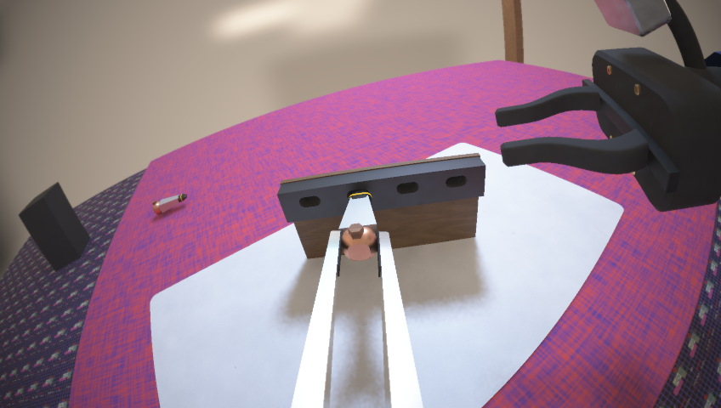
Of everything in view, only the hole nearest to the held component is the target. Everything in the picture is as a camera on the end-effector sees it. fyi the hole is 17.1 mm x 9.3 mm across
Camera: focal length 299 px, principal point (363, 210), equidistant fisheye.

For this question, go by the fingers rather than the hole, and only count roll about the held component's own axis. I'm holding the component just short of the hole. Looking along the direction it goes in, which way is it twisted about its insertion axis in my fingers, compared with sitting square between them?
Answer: Counterclockwise

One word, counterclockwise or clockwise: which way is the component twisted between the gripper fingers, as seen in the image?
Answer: counterclockwise

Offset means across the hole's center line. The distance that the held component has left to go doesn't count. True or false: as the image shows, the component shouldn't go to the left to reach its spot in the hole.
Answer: False

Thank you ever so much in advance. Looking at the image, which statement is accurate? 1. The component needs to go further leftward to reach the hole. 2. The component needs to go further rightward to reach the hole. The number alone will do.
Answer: 1

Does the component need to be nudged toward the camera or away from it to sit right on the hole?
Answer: Away from it

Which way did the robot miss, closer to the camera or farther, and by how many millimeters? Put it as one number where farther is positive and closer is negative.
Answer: -2.2 mm
